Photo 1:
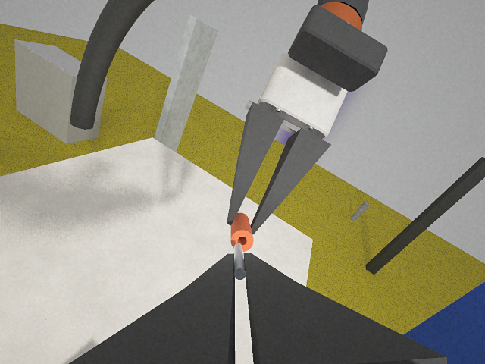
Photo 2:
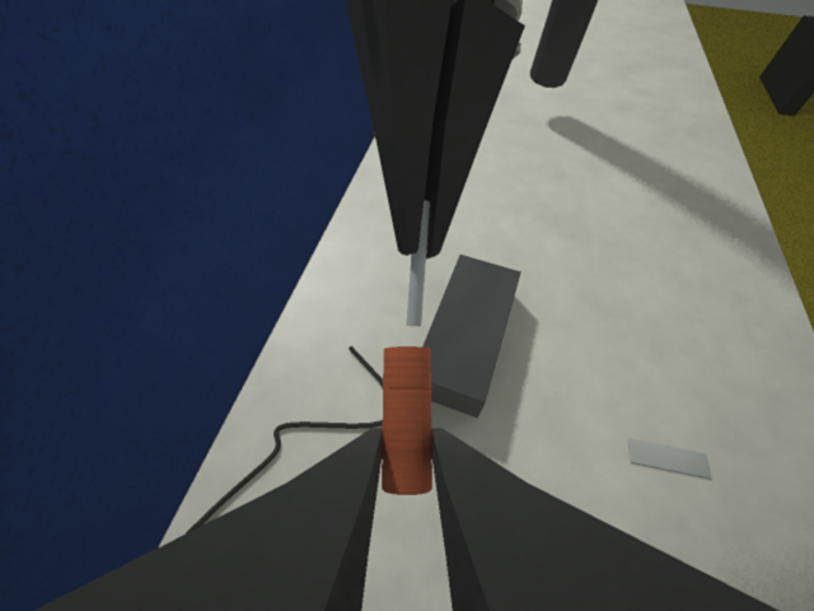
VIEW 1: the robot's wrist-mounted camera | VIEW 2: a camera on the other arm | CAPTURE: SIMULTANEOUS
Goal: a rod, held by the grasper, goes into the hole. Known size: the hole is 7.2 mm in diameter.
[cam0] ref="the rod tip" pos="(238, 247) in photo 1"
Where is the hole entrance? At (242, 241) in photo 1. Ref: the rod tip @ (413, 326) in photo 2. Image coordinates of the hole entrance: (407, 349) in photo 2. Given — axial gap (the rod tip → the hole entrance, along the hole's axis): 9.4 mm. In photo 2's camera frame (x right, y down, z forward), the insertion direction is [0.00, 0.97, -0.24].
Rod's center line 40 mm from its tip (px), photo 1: (239, 267)
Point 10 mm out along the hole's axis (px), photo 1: (242, 246)
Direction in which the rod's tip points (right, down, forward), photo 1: [-0.04, -0.01, 1.00]
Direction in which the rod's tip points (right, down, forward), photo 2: [-0.07, 0.99, -0.12]
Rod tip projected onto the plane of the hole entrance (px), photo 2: (413, 350)
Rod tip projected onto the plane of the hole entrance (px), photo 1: (237, 242)
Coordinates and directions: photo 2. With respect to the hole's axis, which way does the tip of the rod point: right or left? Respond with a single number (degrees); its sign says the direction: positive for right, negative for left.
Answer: -4
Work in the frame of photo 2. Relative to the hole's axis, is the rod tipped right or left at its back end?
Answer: Right
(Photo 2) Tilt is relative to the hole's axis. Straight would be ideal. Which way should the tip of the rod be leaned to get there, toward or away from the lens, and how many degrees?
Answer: Toward the lens, 7°
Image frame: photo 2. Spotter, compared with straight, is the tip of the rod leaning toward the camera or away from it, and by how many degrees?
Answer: Away from the camera, 7°
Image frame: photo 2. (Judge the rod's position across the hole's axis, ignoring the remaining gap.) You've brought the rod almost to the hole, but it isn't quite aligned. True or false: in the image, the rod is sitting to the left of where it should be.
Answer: False
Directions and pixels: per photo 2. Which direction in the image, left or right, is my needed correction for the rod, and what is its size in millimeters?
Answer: Left, 3 mm
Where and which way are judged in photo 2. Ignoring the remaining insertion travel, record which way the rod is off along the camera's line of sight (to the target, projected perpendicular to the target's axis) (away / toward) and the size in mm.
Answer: Away, 2 mm
